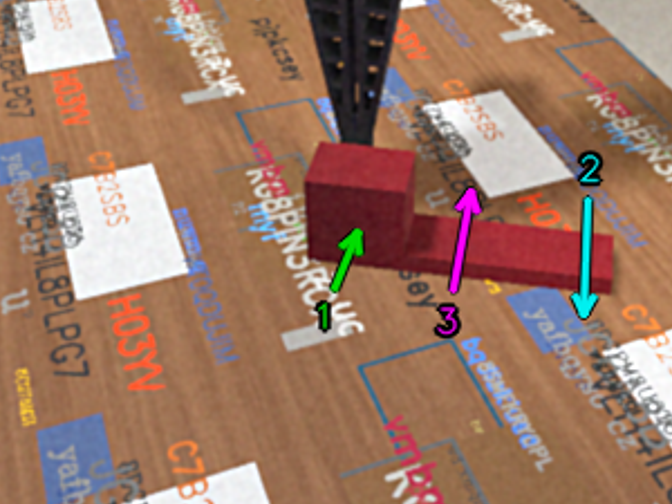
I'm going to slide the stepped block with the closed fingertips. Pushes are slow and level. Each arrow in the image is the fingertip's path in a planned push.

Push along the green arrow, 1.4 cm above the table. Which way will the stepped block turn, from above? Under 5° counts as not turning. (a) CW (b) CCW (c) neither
a
